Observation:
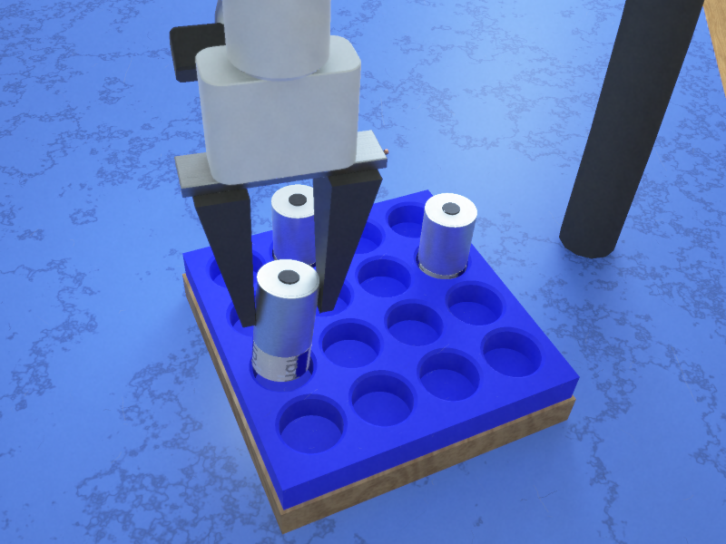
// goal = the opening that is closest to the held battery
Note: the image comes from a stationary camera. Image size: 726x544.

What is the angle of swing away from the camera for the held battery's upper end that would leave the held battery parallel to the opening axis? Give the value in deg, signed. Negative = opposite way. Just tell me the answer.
-7

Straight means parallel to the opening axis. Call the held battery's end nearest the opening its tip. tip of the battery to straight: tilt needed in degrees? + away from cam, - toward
+7°

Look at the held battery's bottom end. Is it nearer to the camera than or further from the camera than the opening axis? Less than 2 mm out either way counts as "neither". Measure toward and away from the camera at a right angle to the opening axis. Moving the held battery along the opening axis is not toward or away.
neither

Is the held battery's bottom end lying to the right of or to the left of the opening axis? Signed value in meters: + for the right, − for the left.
-0.0015

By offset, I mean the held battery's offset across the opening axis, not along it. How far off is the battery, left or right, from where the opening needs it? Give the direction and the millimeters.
1.5 mm left

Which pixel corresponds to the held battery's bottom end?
x=280, y=361

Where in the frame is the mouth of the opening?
x=283, y=364

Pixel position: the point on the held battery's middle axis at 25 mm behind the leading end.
x=283, y=328

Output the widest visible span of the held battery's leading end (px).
58 px

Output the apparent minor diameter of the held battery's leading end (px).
40 px

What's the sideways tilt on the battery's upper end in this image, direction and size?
Right, 6°

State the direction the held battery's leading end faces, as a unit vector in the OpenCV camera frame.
[-0.14, 0.79, 0.60]

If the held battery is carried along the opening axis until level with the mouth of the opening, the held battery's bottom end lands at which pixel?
x=280, y=364

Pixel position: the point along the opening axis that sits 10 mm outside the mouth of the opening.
x=282, y=353

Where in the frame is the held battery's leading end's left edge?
x=251, y=360

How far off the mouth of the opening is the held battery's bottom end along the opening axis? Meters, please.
0.0025 m
